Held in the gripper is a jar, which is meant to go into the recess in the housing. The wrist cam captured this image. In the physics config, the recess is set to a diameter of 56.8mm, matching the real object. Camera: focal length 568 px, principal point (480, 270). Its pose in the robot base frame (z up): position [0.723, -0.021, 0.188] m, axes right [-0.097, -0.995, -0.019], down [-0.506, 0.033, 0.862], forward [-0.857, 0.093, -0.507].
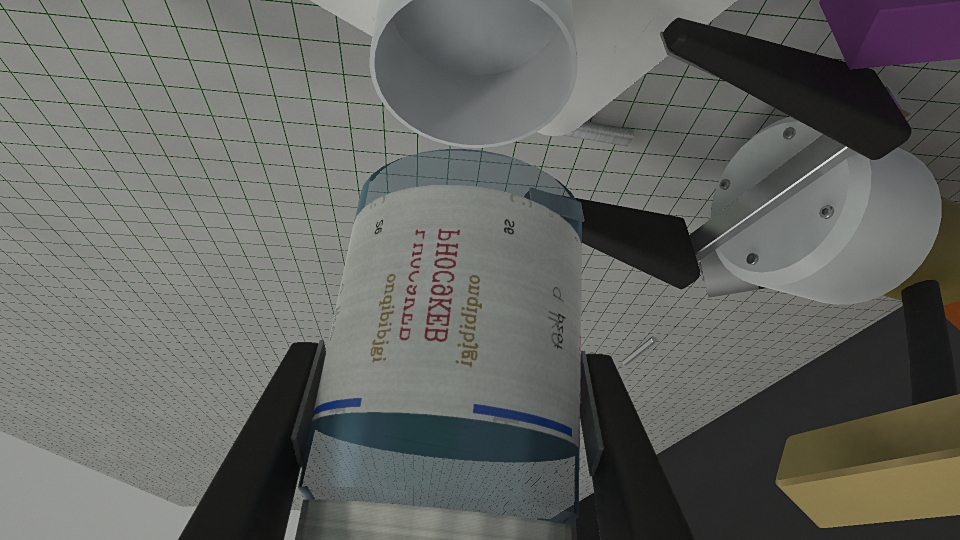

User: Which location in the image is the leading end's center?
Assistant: (471, 212)

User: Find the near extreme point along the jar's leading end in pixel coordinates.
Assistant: (472, 149)

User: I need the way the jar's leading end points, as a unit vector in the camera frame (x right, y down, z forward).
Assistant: [0.09, -0.90, 0.43]

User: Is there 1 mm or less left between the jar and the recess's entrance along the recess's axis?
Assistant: No

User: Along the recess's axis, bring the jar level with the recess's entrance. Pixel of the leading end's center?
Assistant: (475, 87)

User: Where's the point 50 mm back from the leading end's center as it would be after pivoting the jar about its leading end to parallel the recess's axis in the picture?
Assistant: (464, 406)

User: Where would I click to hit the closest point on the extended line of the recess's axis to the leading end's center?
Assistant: (468, 203)

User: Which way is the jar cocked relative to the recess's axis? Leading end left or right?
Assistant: Right

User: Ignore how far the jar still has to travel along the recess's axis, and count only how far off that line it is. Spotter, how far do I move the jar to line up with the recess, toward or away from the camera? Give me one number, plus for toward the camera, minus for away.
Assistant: +3.9 mm

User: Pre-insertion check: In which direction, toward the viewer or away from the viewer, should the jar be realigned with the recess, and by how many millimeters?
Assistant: Toward the viewer, 3.9 mm

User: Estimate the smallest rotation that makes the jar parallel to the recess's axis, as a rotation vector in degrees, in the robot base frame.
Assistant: [4, 4, 0]

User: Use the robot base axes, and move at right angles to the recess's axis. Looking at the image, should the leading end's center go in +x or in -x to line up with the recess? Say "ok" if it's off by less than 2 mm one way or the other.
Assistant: +x

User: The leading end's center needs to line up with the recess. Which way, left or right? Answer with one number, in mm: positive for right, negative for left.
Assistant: -0.7

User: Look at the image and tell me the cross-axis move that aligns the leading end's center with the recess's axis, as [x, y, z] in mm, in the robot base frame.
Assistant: [4.0, 0.1, 0.0]

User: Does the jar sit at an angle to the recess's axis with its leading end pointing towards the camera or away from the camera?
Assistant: Towards

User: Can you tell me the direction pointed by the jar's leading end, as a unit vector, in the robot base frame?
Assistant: [0.08, -0.08, -0.99]
